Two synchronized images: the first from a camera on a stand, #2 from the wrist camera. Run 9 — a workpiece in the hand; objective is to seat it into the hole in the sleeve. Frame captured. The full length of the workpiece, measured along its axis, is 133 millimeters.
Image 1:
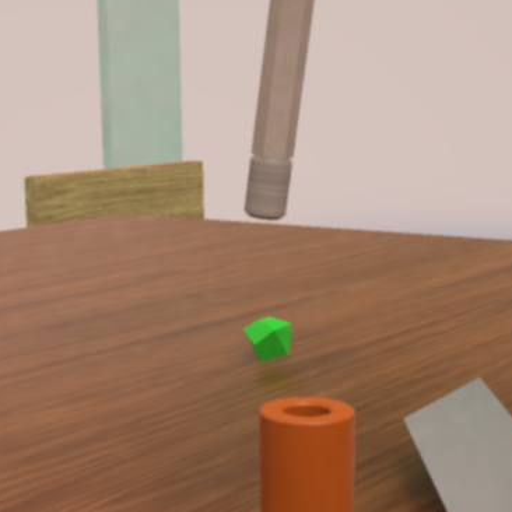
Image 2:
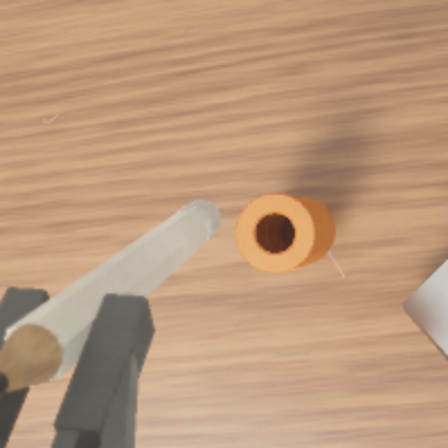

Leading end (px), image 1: [264, 216]
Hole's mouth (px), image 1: [306, 409]
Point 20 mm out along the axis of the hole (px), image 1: [306, 323]
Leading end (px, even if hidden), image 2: [202, 218]
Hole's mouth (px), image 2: [274, 233]
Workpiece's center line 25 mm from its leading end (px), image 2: [179, 236]
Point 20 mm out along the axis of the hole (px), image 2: [261, 234]
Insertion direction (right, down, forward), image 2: [0.08, -0.03, 1.00]
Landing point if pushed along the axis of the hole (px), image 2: [239, 219]
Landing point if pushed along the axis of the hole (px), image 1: [265, 414]

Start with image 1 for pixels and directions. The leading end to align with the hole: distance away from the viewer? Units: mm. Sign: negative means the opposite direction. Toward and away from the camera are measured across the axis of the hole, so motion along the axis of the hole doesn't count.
4

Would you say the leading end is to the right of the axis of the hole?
No

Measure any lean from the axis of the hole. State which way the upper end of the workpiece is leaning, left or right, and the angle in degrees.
Right, 8 degrees

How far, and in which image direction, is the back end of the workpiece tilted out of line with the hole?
8° to the right

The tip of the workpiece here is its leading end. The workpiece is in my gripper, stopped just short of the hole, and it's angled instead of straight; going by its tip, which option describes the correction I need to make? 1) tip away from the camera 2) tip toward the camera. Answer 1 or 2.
2

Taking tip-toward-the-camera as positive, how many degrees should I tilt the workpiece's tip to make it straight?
4 degrees
